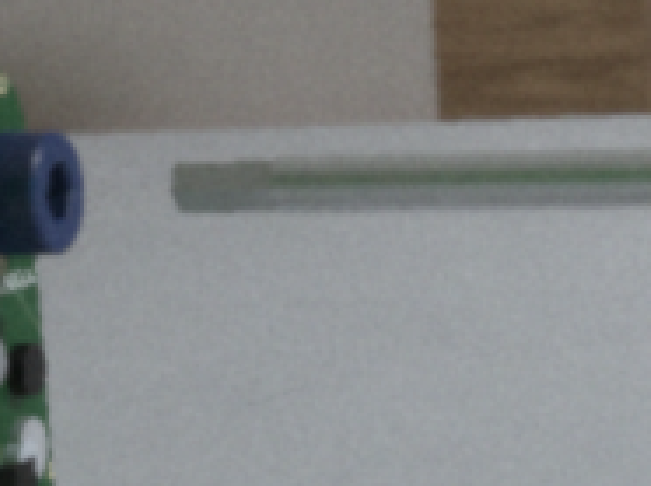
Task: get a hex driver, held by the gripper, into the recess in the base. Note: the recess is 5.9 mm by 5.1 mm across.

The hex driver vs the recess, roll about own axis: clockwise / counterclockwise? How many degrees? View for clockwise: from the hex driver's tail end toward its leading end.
Can't tell exactly from this view: somewhere between 6 deg clockwise and 22 deg counterclockwise. I'd look again from closer, or from another side.
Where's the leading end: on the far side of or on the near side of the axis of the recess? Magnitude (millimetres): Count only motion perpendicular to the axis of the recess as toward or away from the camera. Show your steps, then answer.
Leading end at (181, 185), recess at (61, 192)
Gap along the axis ≈ 10.5 mm
Pushed straight in, it lands at (75, 188)
Its miss has a component of 14.1 px to the far side
Scale that way ≈ 4.43 px/mm
Offset = 14.1 / 4.43 = 3.2 mm
Answer: far side, 3.2 mm
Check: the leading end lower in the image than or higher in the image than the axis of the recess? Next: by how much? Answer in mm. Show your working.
Leading end at (181, 185), recess at (61, 192)
Gap along the axis ≈ 10.5 mm
Pushed straight in, it lands at (75, 188)
Its miss has a component of 3.7 px toward the top of the picture
Scale that way ≈ 10.73 px/mm
Offset = 3.7 / 10.73 = 0.3 mm
Answer: higher, 0.3 mm
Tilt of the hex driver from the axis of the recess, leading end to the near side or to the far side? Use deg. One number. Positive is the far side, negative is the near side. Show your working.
If it were straight, the hex driver would be seen about 69° from end-on
It's seen about 64° from end-on
Its tail end leans 69 - 64 = 5° to the near side, so its leading end points to the far side
Answer: +5
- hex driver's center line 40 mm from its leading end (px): (594, 178)
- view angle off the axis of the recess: 66 deg
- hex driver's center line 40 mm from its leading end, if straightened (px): (604, 174)
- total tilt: 5 deg
